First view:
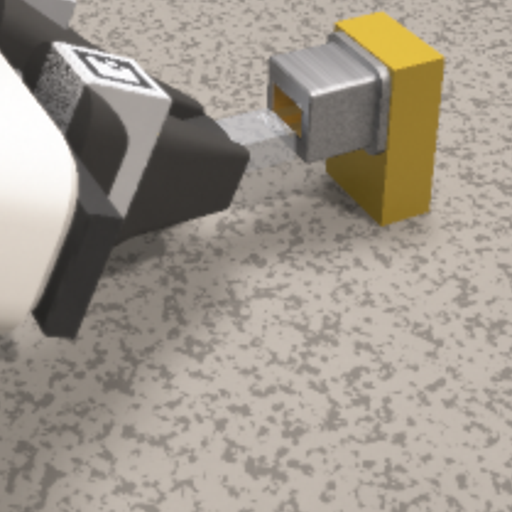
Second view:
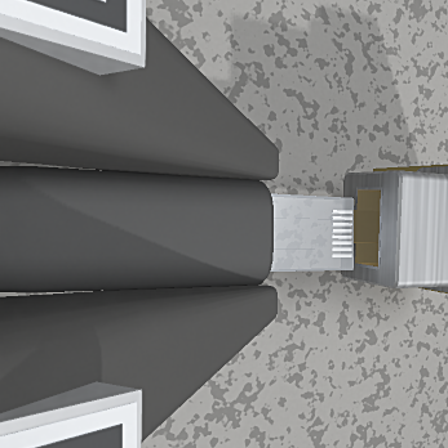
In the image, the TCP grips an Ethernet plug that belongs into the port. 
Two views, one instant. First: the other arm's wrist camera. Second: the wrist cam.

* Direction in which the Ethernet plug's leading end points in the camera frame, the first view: [0.91, -0.18, 0.37]
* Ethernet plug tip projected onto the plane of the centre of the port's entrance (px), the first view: (289, 130)
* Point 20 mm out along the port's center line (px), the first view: (202, 131)
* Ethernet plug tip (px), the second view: (344, 233)
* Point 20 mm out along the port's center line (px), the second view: (248, 225)

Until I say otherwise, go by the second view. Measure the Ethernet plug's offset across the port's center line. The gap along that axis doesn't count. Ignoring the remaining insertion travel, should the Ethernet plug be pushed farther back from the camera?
No.

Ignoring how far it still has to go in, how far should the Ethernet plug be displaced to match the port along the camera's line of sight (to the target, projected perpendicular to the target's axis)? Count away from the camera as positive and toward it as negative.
-4 mm
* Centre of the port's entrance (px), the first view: (287, 110)
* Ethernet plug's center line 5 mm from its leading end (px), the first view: (261, 138)
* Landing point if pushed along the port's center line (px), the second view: (353, 234)

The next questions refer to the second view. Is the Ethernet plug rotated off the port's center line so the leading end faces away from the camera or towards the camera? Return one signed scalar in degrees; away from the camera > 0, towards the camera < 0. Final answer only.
0.0
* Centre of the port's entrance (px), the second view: (367, 227)
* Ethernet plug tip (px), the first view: (282, 132)
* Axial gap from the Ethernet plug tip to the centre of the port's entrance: 2 mm
